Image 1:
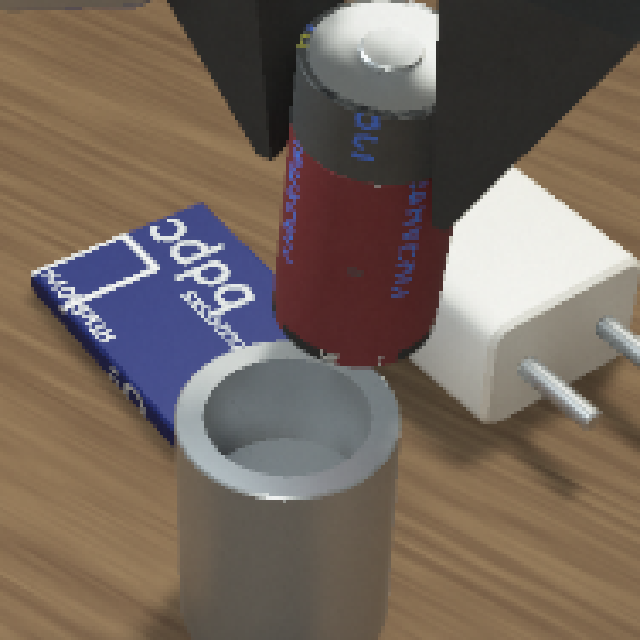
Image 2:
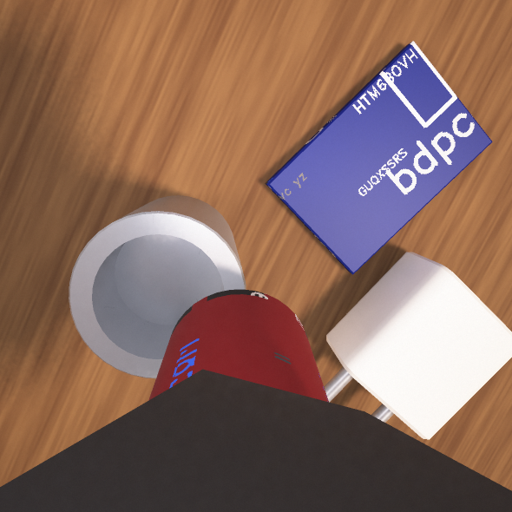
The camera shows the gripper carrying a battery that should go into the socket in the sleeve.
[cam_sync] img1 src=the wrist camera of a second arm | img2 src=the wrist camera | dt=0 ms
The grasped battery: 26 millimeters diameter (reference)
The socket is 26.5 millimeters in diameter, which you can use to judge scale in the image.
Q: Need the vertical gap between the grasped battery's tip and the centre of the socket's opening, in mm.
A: 10.0
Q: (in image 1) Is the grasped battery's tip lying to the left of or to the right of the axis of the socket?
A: Right
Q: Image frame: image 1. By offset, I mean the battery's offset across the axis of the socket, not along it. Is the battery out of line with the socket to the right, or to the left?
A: right
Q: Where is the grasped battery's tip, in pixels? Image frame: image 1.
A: [354, 308]
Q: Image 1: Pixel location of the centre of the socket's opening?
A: [287, 415]
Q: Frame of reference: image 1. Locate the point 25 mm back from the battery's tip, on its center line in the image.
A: [371, 189]
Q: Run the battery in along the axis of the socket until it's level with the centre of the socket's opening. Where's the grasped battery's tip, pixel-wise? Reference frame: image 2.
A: [236, 331]
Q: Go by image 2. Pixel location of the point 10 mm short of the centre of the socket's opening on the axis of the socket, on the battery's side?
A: [151, 317]
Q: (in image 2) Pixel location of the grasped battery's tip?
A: [239, 354]
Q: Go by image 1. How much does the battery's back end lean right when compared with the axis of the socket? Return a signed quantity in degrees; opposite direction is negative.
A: 4
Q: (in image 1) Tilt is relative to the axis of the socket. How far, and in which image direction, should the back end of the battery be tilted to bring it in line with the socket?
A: 4° to the left
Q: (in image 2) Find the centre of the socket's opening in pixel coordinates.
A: [159, 298]
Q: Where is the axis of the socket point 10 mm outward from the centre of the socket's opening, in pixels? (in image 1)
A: [288, 368]
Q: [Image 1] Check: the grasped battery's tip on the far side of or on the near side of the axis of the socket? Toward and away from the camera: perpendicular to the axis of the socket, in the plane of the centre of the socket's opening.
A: Far side
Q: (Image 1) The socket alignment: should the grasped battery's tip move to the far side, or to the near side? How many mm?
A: 14.4 mm to the near side
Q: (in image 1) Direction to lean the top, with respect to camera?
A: Away from the camera.
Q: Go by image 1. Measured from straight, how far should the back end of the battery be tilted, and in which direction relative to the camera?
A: 4°, away from the camera
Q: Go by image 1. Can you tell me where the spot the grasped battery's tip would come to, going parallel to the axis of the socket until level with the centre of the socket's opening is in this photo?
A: [351, 355]
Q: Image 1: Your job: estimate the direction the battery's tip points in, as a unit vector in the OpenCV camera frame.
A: [-0.05, 0.63, 0.78]
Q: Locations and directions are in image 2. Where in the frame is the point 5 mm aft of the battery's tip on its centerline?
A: [239, 369]
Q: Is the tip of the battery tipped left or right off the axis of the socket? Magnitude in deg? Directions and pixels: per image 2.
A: 3° right
